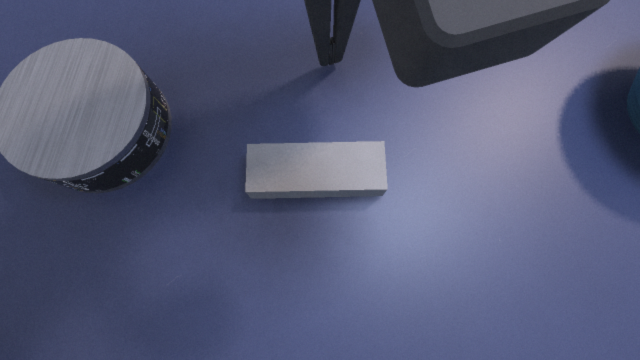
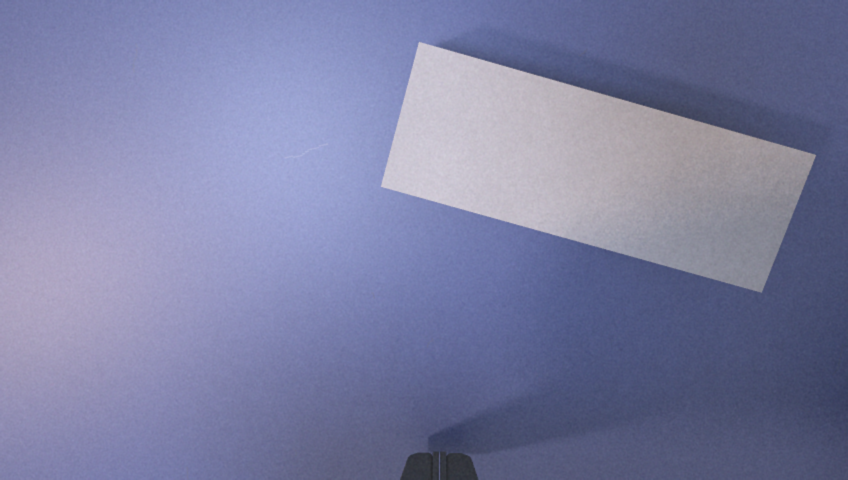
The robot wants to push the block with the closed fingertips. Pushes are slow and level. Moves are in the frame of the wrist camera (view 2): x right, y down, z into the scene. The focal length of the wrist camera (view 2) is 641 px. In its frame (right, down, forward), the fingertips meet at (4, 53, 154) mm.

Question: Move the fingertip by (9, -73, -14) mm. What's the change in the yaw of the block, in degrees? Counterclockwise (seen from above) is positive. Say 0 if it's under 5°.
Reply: -22

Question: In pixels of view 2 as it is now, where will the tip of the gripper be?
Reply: (483, 148)

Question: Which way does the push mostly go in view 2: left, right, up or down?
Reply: up
